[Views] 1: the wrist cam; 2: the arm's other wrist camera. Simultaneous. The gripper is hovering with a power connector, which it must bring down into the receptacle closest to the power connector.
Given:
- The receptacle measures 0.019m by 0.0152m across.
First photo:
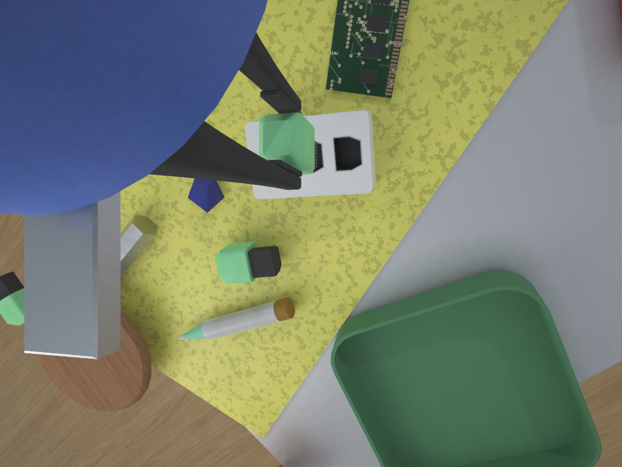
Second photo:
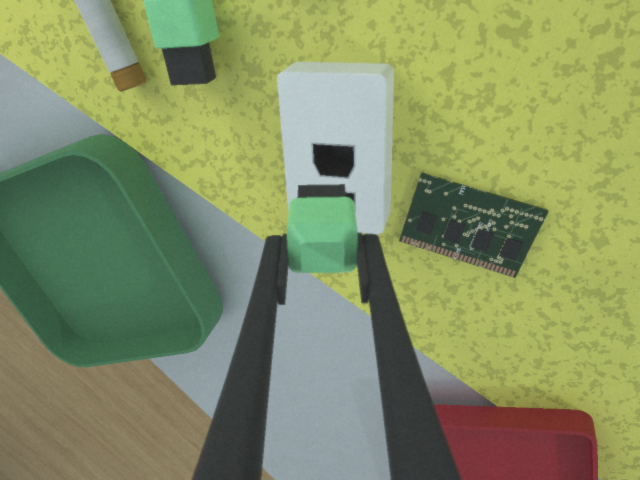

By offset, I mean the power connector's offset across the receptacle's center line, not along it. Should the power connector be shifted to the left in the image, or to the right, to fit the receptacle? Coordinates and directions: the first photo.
It should be shifted to the left.
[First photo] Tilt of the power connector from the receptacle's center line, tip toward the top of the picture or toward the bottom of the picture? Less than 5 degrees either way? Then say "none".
Down
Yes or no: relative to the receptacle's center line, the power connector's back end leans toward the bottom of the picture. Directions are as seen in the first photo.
No
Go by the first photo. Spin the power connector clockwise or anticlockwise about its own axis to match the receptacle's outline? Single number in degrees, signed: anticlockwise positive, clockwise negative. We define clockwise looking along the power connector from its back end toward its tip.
+2
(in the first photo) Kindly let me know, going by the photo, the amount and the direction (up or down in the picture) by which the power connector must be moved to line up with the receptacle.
Down, 3.7 mm
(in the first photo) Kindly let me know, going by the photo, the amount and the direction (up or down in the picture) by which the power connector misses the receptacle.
Up, 3.7 mm
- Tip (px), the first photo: [303, 156]
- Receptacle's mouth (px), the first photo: [309, 156]
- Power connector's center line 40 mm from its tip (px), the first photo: [278, 139]
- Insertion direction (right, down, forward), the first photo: [0.23, -0.28, 0.93]
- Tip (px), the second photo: [321, 200]
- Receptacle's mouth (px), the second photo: [333, 161]
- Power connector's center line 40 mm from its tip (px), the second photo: [322, 254]
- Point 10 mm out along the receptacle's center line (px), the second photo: [327, 169]
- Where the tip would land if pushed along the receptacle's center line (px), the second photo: [340, 170]
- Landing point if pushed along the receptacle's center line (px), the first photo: [316, 150]
